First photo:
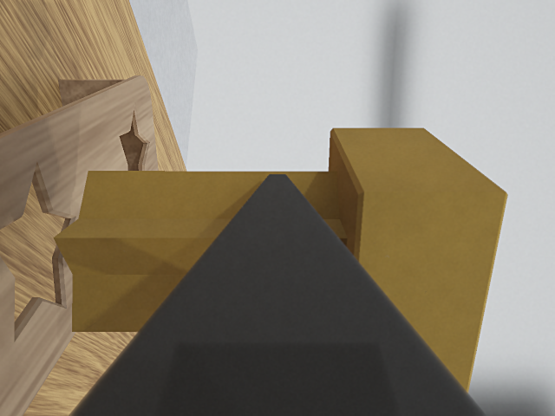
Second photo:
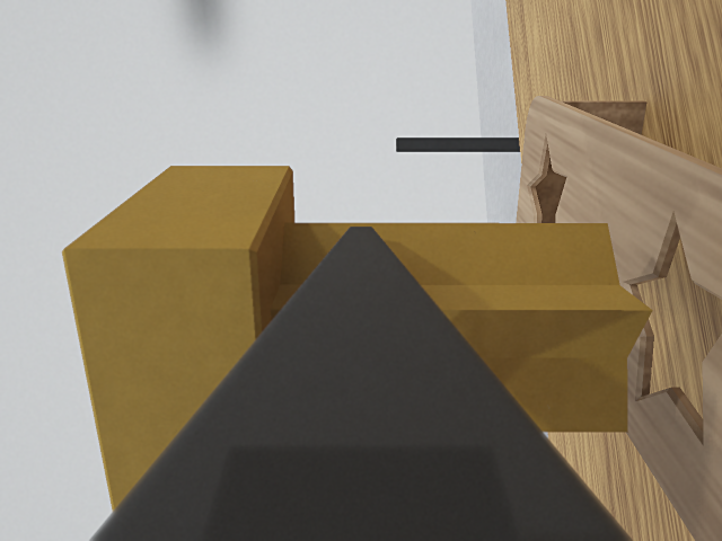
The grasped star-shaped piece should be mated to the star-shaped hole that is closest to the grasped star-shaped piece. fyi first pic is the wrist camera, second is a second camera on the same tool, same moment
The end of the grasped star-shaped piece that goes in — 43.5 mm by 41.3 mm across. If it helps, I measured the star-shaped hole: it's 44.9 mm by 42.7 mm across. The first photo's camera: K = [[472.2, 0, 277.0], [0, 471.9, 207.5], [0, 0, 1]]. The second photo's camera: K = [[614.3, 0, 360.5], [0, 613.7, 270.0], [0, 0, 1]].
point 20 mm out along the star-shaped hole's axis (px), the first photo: (111, 252)

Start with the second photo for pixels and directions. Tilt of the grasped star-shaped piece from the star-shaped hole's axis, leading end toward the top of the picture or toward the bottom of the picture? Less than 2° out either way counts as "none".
none
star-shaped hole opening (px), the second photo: (668, 328)
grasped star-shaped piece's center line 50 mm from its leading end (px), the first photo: (267, 252)
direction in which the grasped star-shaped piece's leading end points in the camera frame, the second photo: [1.00, 0.00, 0.00]
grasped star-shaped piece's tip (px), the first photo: (90, 251)
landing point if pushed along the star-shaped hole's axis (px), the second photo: (668, 328)
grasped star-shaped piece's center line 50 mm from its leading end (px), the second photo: (374, 328)
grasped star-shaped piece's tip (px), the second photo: (604, 328)
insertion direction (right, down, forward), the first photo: [-1.00, 0.00, 0.00]

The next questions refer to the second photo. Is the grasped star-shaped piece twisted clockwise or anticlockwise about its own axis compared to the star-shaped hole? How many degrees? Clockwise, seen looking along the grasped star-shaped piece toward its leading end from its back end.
0°
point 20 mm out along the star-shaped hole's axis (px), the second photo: (576, 328)
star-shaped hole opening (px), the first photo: (40, 252)
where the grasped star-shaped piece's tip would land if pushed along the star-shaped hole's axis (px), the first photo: (40, 251)
